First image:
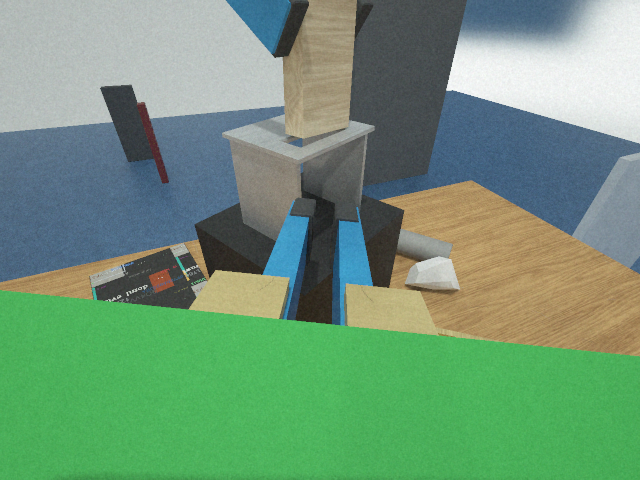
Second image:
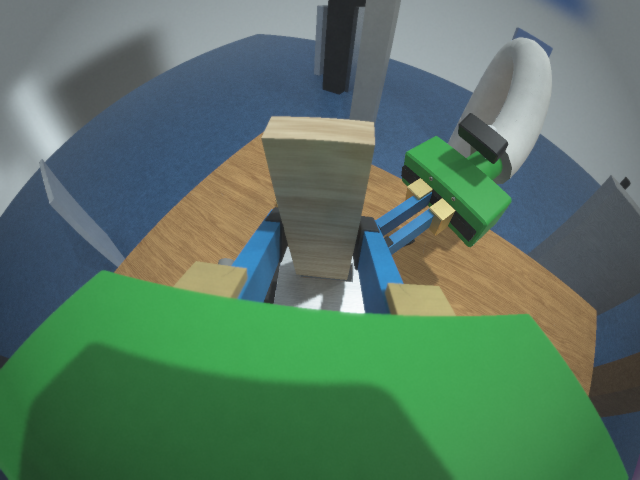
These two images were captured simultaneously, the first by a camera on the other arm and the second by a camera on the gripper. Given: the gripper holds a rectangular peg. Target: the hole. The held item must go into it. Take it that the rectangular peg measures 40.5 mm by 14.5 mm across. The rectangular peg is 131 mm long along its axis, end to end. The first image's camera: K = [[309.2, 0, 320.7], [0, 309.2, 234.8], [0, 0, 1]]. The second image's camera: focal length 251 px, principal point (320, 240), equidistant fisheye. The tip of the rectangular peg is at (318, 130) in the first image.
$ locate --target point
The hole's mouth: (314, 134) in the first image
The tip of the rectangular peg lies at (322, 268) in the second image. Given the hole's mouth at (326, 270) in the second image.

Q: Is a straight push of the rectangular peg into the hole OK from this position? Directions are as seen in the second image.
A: No. Tilt the rectangular peg's rear end 4° to the right and 2° away from the viewer, pivoting on its tip. Turn it 2° anticlockwise, as seen from its rear end. Move the rectangular peg 3.6 mm to the right. Then guide it straight in.

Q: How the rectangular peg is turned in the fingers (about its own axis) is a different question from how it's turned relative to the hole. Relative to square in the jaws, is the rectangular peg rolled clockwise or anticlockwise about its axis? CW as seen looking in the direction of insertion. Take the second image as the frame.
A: clockwise

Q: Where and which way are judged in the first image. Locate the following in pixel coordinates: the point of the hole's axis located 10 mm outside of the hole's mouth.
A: (314, 117)

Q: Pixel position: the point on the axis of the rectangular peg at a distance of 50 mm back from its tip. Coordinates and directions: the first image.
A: (320, 30)

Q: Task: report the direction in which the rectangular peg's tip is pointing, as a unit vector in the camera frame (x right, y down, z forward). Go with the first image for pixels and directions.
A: [-0.02, 0.85, 0.53]

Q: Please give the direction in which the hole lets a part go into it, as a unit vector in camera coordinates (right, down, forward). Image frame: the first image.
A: [-0.01, 0.81, 0.59]

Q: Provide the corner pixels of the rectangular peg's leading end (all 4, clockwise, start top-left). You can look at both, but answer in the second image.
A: (299, 258), (348, 263), (347, 279), (296, 274)

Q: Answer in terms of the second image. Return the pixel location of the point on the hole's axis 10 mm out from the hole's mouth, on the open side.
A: (327, 264)

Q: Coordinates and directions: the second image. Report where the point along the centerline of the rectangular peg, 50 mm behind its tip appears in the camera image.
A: (321, 237)

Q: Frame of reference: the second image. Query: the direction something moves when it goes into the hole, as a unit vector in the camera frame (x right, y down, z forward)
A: [-0.05, 0.52, 0.86]

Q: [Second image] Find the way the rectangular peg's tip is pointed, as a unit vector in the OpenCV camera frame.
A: [0.02, 0.49, 0.87]

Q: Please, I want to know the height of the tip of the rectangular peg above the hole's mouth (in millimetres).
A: 1.7 mm

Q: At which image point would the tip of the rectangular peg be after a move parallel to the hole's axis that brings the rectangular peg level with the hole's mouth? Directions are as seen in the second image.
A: (322, 269)

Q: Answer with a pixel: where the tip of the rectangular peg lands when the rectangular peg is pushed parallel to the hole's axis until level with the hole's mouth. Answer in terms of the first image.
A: (318, 132)

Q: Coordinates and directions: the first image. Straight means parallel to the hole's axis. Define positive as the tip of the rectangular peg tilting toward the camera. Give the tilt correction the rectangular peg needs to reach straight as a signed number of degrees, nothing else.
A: -4

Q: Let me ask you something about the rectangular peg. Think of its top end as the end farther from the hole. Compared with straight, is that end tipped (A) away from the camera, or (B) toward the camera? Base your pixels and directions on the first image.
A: A
